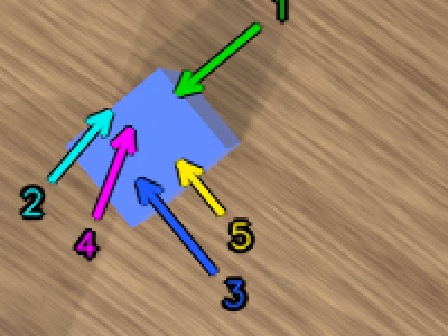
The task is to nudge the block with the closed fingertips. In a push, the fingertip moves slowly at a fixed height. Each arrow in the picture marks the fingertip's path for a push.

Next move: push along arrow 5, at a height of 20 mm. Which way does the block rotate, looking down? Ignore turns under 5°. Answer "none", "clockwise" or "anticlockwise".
none
